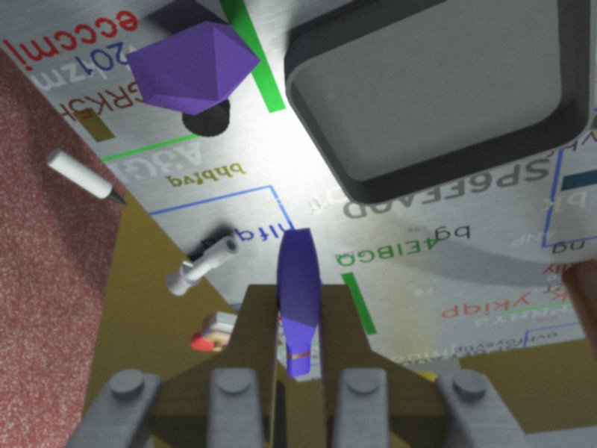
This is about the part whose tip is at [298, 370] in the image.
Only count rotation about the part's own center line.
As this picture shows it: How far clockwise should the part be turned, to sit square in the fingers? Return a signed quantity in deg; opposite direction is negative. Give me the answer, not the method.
12
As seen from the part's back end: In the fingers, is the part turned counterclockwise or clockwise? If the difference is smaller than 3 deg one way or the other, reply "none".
counterclockwise
